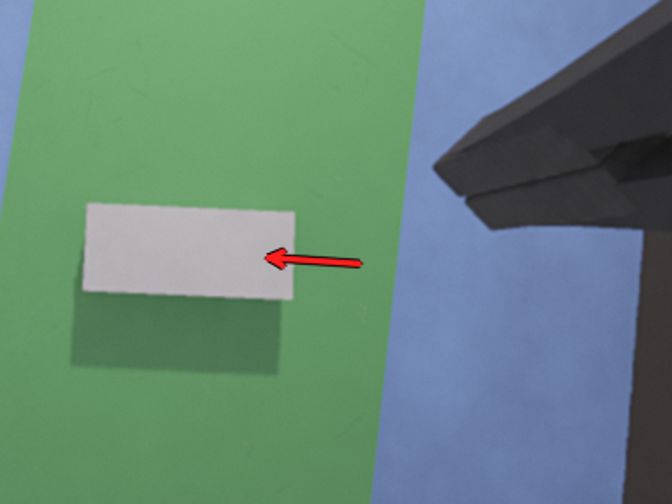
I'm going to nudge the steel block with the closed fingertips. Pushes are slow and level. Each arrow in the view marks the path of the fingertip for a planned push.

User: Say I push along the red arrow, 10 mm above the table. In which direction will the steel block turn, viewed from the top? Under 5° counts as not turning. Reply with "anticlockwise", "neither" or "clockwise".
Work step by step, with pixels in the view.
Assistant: The push goes from (358, 263) to (269, 257).
In the view, it goes mostly left.
The center of mass is at (187, 252).
The push's line passes through the center of mass.
Pushing left, through the center of mass, slides it with almost no turn.
Answer: neither
